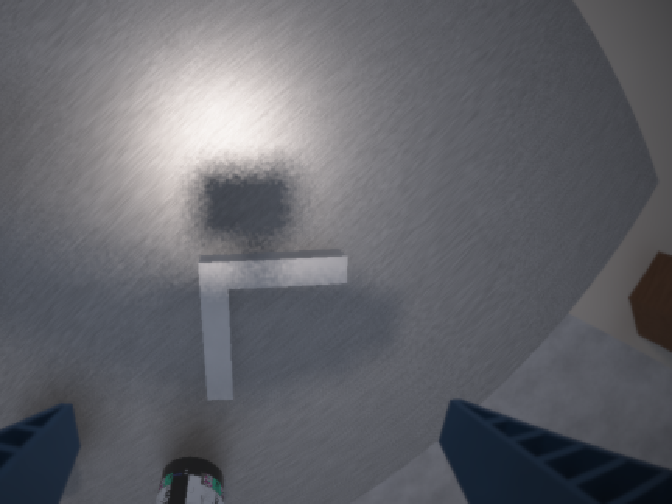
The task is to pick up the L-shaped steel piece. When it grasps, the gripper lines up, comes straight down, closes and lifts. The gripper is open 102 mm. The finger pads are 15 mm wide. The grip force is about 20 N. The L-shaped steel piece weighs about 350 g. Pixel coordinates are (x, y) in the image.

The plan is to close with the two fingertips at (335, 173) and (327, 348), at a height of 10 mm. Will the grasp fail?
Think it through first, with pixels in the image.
Way in: clear.
The fingers overlap it by 10 mm from their tips.
Width at the pads: 15 mm
Once gripped, the pads press on it head-on.
Weight: about 350 g
Center of mass: (246, 303), 54 mm horizontally from the middle of where it's gripped
The pads can hold that.
Answer: No.
